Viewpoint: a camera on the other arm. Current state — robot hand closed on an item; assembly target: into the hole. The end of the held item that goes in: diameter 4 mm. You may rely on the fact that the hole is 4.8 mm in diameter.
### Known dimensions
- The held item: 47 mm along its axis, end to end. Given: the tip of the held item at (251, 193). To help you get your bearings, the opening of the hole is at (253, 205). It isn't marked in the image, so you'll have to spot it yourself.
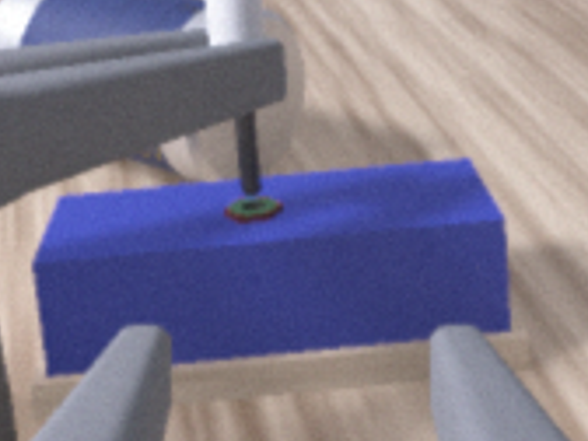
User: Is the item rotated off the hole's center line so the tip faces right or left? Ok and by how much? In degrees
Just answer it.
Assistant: 0°
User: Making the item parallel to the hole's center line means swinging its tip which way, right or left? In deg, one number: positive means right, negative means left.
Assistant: 0
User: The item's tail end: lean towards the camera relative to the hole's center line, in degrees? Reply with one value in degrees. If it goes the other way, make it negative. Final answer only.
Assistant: 0
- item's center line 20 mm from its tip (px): (242, 91)
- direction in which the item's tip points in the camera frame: [0.08, 0.97, 0.22]
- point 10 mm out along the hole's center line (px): (248, 155)
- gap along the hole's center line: 2.5 mm
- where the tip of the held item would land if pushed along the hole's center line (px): (253, 206)
